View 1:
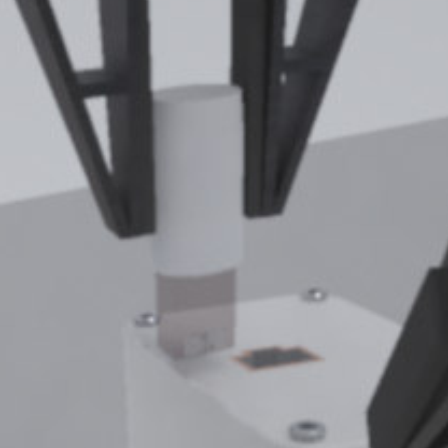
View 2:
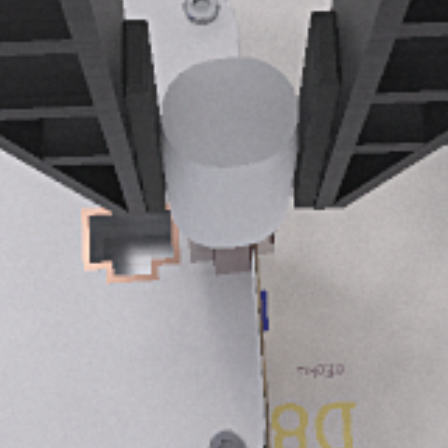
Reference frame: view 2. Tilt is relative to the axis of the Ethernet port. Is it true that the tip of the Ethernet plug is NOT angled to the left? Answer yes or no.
no
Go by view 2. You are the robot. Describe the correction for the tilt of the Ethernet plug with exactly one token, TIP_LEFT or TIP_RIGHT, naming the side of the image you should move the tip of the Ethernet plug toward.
TIP_RIGHT
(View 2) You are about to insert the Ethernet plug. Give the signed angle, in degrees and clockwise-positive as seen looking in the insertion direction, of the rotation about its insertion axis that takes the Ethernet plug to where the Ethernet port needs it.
+4°
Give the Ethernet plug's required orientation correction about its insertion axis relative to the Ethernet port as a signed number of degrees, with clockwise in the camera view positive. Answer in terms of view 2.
4°
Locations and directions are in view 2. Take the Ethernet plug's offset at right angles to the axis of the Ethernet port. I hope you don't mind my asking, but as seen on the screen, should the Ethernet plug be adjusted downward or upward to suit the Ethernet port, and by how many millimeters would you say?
Upward, 1 mm
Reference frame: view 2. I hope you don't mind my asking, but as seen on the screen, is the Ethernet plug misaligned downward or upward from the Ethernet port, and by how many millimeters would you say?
Downward, 1 mm
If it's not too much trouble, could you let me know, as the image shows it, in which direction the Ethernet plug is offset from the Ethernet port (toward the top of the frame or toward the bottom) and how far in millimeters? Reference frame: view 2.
Toward the bottom of the frame, 1 mm
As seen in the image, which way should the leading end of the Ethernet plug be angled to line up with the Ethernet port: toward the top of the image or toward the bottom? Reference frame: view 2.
top
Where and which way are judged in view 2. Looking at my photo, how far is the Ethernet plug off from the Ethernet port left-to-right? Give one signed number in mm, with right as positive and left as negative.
+15 mm
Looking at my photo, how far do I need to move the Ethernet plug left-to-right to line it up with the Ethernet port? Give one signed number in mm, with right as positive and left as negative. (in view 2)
-15 mm
